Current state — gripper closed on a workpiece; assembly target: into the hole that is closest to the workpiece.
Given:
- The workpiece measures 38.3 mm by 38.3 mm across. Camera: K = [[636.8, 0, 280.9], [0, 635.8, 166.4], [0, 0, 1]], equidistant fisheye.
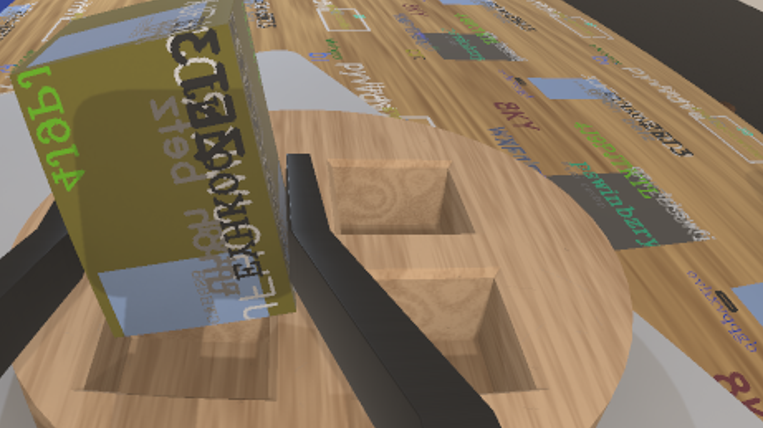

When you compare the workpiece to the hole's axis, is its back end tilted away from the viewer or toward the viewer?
Away
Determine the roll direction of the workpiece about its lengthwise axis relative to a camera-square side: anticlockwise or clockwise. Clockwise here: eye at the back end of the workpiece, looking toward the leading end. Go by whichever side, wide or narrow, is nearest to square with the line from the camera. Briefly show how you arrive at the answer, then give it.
Across its leading end, its midline runs from (130, 283) to (293, 257)
Square to the camera, that would run from (129, 295) to (290, 245)
So it's rolled about 15° clockwise
Final answer: Clockwise
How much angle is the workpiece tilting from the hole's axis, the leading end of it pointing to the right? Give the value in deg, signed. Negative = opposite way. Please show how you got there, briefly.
Leading end at (209, 270)
50 mm back along its center line: (147, 61)
If it were straight, that would be at (196, 59)
The difference has a component of 50.1 px to the left
At about 5.26 px/mm, that's 50.1 / 5.26 = 9.5 mm
Its back end leans asin(9.5 / 50) = 11° that way, so its leading end points to the right
Final answer: 11
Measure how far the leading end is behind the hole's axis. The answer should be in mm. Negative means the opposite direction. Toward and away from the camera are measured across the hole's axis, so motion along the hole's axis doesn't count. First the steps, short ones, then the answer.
Leading end at (209, 270), hole at (183, 325)
Gap along the axis ≈ 12.3 mm
Pushed straight in, it lands at (212, 311)
Its miss has a component of 11.8 px away from the viewer
Scale that way ≈ 2.88 px/mm
Offset = 11.8 / 2.88 = 4.1 mm
Final answer: 4.1
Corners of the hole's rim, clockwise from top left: (118, 269), (271, 273), (267, 393), (81, 383)
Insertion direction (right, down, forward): [-0.01, 0.87, 0.49]
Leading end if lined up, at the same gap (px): (178, 285)
